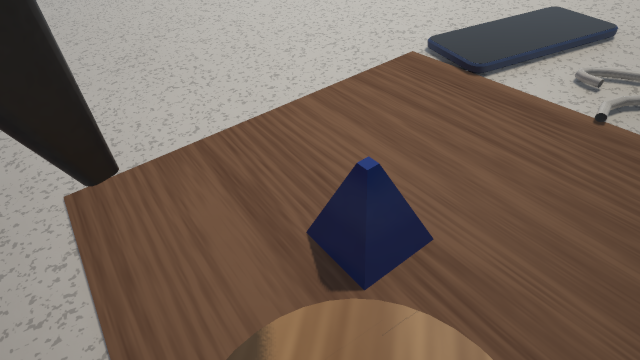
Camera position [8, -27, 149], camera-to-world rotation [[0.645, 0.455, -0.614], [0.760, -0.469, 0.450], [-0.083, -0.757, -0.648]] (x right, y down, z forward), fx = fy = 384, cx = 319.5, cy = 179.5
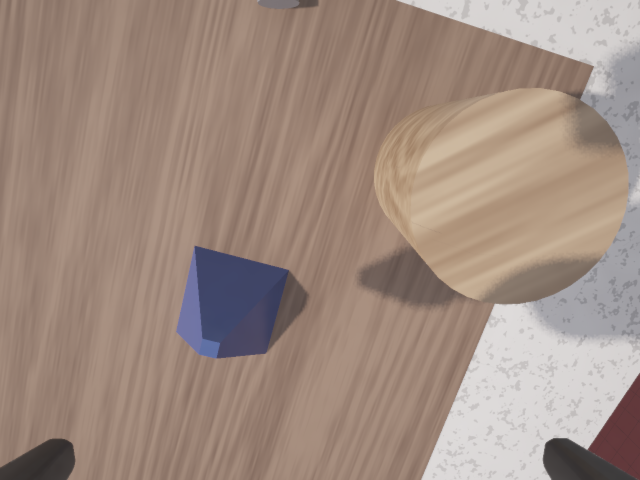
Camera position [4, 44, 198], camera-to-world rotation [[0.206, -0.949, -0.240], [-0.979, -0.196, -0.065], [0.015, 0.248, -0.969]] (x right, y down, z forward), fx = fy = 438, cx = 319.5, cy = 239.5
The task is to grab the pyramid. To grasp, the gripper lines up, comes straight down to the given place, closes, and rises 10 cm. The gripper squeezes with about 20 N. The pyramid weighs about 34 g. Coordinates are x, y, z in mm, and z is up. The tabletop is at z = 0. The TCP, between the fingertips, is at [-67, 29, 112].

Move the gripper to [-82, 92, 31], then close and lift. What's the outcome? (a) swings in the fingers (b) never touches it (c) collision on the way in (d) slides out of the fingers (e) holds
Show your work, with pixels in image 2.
Open fingertips: [20, 315] and [286, 316]
Their height above the table: 31 mm
Way in: clear.
The fingers overlap it by 16 mm from their tips.
Width at the pads: 20 mm
Once gripped, the pads press on it about 25° from head-on.
Weight: about 34 g
Center of mass: [226, 312], 6 mm horizontally from the middle of where it's gripped
The pads can hold that.
Answer: e
